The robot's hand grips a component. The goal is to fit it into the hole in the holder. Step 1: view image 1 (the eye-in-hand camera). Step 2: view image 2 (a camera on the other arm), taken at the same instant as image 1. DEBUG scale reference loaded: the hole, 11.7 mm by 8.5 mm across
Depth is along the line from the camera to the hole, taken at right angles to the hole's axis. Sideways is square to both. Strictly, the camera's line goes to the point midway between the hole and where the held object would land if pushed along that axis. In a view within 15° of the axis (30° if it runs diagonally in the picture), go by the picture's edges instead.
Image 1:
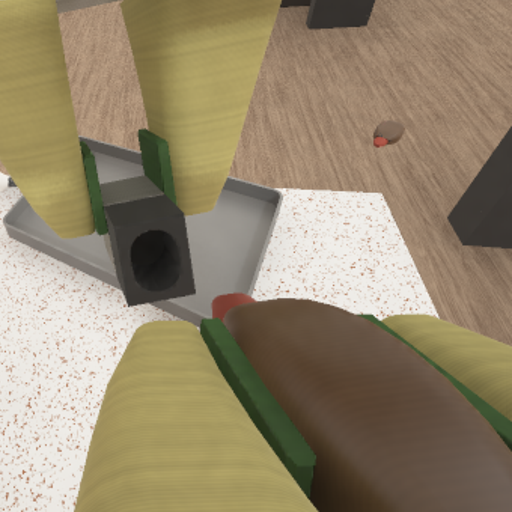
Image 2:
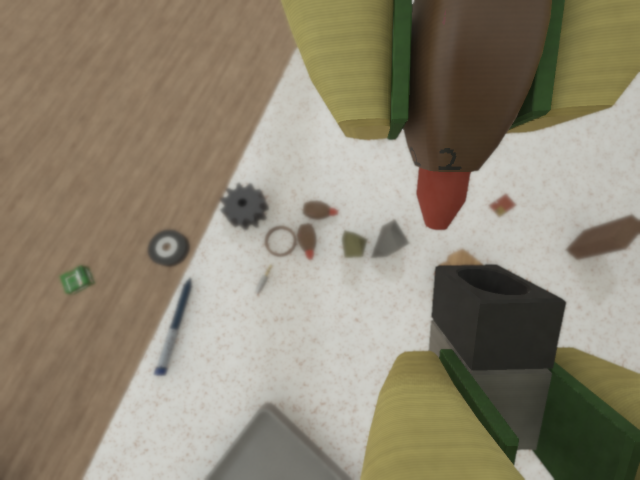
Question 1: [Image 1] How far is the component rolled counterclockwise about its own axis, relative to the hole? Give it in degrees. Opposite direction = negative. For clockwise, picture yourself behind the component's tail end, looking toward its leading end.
-2

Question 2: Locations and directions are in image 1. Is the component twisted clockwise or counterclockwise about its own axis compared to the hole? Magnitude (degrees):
Clockwise, 2°

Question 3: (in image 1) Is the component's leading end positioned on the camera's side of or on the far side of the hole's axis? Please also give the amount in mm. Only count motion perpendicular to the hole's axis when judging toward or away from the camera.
Far side, 8 mm

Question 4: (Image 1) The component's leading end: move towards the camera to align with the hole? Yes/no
Yes

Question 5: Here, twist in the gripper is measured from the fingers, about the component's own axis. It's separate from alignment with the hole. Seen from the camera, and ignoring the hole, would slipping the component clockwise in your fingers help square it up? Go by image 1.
Yes

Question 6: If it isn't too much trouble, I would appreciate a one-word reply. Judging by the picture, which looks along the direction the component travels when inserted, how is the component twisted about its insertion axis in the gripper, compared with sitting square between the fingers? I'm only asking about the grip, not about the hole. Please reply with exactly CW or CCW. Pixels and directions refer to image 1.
CCW

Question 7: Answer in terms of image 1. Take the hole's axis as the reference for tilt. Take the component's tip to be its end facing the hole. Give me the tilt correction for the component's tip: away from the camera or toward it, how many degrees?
Toward the camera, 6°

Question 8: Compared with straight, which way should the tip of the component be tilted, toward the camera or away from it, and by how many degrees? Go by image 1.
Toward the camera, 6°
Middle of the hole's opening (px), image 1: [156, 262]
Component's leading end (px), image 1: [222, 309]
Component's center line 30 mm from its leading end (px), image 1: [371, 476]
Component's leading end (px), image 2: [435, 226]
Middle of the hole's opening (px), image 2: [490, 279]
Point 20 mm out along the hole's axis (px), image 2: [506, 154]
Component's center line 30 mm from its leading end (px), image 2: [462, 26]
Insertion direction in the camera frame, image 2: [0.02, 0.97, 0.23]
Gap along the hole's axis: 8 mm
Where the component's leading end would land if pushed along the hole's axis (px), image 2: [432, 268]
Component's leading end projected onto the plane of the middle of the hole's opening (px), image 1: [203, 283]
